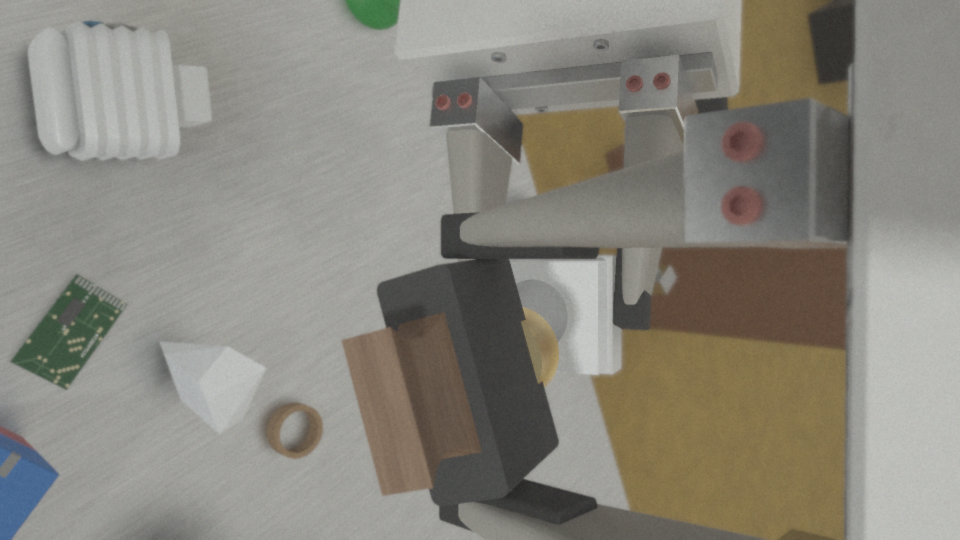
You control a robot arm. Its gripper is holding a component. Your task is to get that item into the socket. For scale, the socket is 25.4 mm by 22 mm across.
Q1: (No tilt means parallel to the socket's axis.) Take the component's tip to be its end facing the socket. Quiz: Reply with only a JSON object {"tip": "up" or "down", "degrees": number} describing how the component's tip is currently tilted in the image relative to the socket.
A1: {"tip": "up", "degrees": 2}

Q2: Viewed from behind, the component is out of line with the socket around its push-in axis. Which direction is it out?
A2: Counterclockwise

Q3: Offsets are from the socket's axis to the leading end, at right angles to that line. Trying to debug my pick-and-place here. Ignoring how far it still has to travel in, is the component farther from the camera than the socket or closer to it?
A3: Closer

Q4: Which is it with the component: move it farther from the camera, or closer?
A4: Move it farther from the camera, 11.5 mm.

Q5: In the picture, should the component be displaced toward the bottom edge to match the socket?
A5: No
